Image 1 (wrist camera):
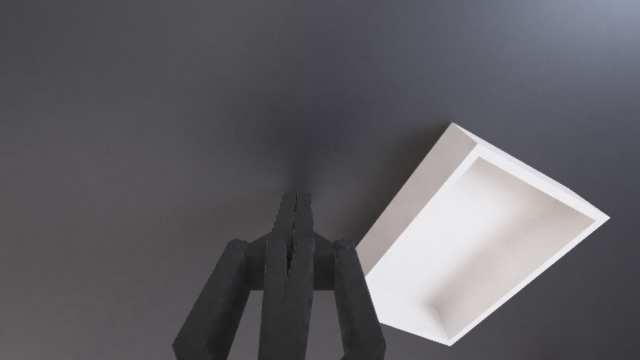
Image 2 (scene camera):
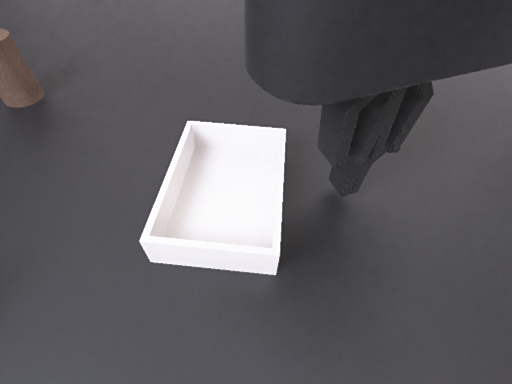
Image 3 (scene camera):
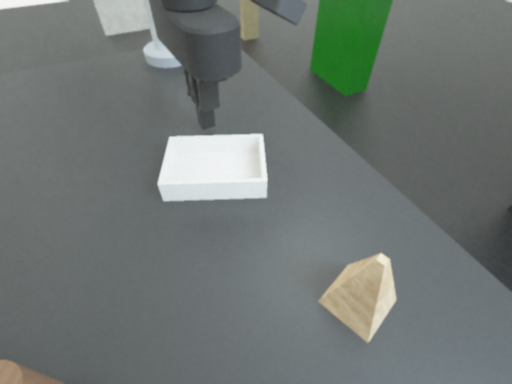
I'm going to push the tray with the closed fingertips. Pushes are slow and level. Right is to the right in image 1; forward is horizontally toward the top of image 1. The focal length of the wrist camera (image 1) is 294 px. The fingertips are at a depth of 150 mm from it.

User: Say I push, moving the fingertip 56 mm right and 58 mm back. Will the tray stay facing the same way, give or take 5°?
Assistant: No

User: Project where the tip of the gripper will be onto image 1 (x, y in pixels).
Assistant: [392, 286]

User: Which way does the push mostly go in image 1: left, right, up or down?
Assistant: right

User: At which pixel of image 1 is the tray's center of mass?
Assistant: [447, 244]

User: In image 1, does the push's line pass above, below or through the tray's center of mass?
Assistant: Below it

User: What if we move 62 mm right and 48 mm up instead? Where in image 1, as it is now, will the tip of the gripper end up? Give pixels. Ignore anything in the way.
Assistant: [457, 283]
